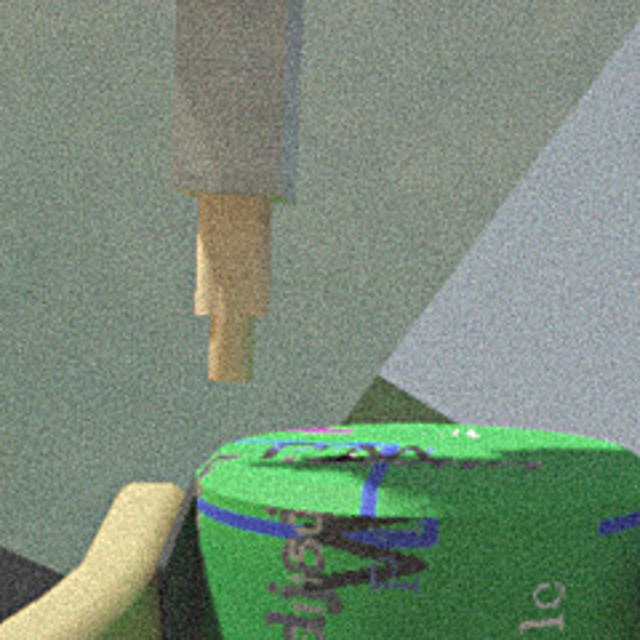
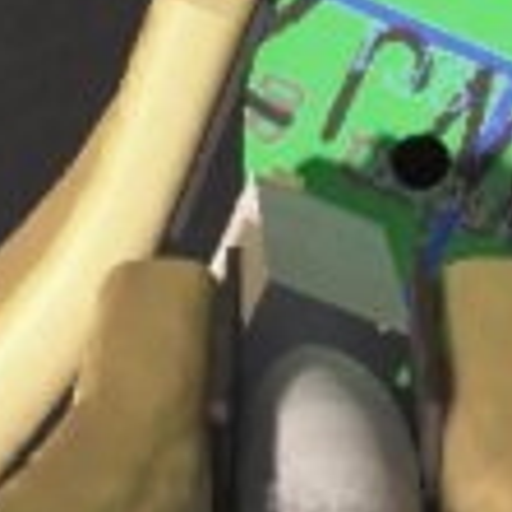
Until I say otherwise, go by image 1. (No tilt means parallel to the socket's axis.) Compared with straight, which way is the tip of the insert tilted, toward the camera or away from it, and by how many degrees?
Toward the camera, 4°
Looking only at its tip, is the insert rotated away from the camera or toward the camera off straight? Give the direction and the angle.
Toward the camera, 4°
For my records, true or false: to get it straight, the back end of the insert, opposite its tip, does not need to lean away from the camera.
True
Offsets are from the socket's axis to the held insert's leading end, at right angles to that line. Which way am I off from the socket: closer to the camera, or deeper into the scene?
Closer to the camera.
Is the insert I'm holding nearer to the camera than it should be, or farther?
It's nearer than it should be.
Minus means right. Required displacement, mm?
-9.4 mm
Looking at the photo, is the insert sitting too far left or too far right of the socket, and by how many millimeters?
Too far left, 9.4 mm
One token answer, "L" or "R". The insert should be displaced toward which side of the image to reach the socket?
R
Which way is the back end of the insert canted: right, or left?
It's canted right.
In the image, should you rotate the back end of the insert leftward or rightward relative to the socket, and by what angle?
Leftward, 3°
